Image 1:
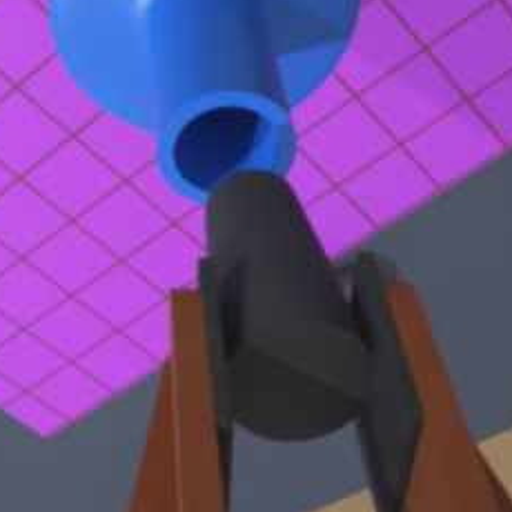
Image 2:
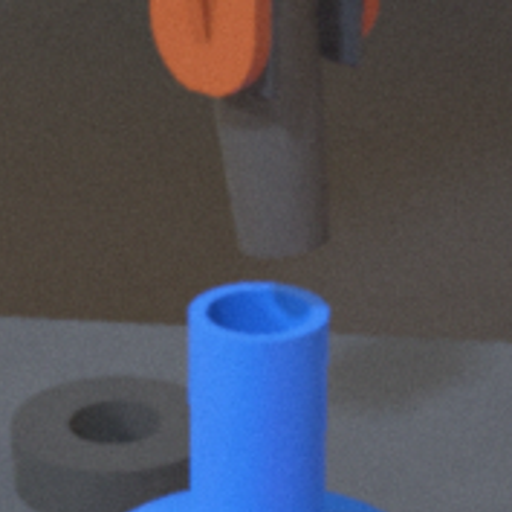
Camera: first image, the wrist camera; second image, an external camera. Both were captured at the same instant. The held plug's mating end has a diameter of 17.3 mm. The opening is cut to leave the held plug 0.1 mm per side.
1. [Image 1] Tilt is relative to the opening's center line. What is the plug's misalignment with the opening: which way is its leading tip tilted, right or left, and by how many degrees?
Left, 2 degrees
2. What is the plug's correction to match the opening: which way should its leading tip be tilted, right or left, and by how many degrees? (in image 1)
Right, 2 degrees
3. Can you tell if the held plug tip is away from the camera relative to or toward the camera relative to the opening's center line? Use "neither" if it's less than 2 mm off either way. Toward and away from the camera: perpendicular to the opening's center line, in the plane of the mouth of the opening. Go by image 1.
away
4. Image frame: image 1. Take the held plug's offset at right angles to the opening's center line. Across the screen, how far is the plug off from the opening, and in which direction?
2.3 mm to the right
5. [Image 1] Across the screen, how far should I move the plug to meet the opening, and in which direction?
2.3 mm to the left
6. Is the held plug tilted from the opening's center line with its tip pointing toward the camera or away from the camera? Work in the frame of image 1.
away
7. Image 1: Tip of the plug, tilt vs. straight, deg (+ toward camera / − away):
-10°
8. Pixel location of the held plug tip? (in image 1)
[251, 210]
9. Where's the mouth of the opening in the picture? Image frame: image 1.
[226, 151]
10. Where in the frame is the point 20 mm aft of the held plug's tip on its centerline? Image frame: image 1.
[270, 280]
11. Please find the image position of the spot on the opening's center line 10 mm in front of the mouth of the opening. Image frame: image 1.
[232, 188]
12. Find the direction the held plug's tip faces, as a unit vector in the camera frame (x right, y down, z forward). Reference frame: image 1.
[-0.02, -0.49, 0.87]
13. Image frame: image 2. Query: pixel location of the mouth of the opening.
[258, 311]
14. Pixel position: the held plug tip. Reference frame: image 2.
[284, 243]
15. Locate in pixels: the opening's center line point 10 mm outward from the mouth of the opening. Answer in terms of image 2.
[258, 254]
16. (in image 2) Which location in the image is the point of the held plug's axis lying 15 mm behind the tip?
[274, 150]
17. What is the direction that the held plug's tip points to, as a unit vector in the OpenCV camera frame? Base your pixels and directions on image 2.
[0.12, 0.88, 0.46]
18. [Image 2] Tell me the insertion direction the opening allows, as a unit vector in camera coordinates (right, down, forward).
[0.01, 0.82, 0.57]
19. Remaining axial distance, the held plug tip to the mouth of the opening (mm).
11.8 mm
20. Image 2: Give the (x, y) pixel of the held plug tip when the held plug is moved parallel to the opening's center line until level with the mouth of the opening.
[284, 311]
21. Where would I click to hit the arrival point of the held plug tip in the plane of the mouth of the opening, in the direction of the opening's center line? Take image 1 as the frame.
[243, 166]
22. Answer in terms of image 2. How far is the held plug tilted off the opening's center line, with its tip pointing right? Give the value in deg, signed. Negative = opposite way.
7
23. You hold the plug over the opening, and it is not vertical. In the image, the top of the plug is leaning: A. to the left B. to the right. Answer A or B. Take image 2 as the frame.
A
